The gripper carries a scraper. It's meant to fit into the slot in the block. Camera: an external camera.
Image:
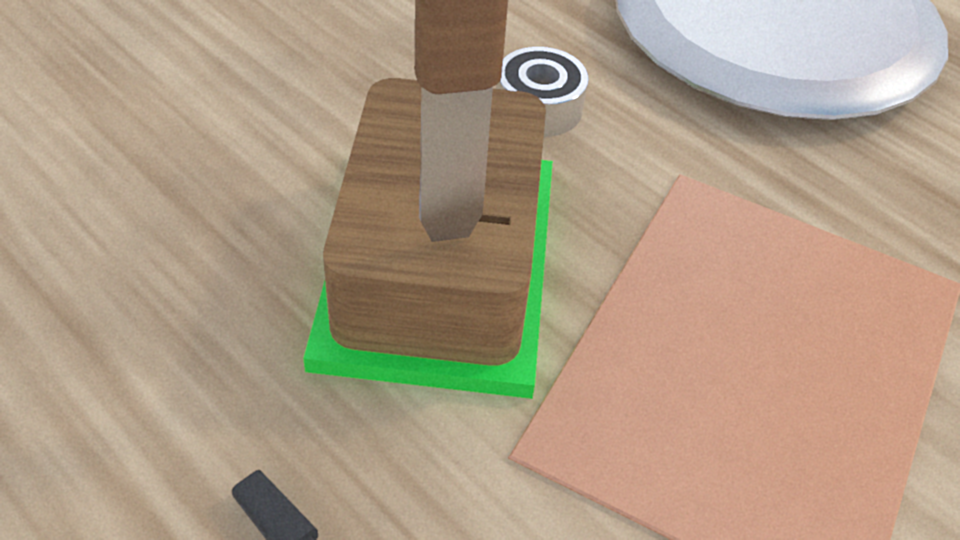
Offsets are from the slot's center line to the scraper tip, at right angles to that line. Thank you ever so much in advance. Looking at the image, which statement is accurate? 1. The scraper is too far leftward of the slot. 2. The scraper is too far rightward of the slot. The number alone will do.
1
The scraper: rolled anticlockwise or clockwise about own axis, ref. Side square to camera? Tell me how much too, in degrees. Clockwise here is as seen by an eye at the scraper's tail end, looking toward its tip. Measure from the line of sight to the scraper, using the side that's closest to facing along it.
anticlockwise, 15°
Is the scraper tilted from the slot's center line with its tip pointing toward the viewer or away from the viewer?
toward
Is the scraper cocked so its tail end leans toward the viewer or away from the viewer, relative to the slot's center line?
away
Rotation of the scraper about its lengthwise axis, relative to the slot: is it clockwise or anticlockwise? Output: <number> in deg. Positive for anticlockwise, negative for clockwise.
20
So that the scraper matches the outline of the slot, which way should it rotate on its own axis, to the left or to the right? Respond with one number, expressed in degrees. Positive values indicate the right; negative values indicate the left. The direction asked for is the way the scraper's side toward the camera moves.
-20
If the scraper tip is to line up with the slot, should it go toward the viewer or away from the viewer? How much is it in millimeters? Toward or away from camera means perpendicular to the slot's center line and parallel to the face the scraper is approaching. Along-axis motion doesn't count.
away, 10 mm
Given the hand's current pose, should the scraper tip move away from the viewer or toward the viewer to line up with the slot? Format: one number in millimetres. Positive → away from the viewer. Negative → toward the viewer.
10
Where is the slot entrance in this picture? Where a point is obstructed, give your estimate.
[477, 216]
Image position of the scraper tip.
[450, 238]
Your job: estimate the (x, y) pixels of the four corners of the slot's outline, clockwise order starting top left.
[446, 209], [510, 216], [509, 224], [444, 217]
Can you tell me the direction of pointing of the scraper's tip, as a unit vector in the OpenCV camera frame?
[-0.06, 0.70, 0.71]
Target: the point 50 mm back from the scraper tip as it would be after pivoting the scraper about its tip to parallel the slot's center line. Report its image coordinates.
[457, 80]
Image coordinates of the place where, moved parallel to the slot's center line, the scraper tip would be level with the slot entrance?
[449, 241]
